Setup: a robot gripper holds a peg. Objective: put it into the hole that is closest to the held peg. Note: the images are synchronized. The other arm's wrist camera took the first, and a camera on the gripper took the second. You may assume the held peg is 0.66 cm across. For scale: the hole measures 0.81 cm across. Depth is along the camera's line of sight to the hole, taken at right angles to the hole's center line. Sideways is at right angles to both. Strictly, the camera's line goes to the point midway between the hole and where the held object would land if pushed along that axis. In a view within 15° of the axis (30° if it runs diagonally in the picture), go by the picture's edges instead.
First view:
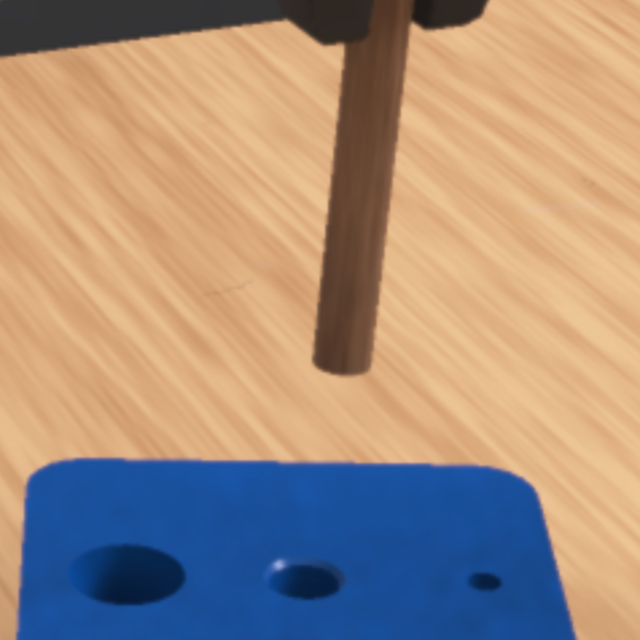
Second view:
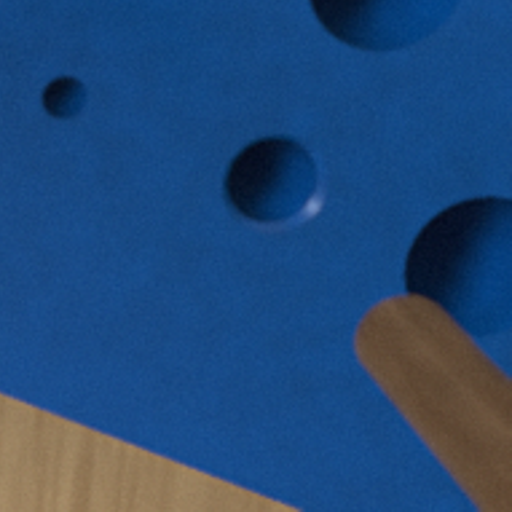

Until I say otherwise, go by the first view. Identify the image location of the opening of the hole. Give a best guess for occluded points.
(304, 577)
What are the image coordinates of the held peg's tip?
(341, 363)
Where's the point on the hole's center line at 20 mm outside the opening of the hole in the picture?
(313, 429)
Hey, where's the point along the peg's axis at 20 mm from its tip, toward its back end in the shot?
(359, 199)
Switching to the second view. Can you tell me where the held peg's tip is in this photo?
(403, 339)
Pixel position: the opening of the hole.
(275, 183)
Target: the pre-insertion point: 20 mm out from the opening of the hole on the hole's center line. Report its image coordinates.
(383, 291)
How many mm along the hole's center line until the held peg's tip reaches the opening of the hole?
28.3 mm
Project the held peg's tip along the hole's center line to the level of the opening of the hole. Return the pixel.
(245, 177)
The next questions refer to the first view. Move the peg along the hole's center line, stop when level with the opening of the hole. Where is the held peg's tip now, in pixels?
(327, 576)
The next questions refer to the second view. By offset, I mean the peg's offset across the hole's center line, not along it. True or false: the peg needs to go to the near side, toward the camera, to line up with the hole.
False
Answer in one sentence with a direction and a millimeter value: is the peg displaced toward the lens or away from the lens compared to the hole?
It is displaced 2.3 mm toward the lens.
